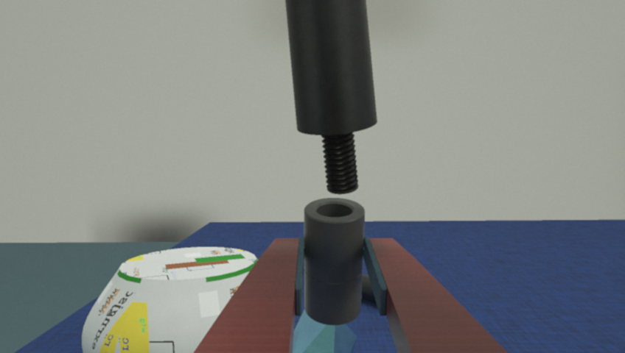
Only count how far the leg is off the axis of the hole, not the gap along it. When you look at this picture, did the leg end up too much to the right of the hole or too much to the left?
right
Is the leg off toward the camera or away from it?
toward
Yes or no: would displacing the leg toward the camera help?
No
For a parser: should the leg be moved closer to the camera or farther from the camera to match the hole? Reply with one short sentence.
It should be moved farther from the camera.
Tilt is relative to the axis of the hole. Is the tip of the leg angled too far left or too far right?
Too far right
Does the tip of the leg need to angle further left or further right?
Further left
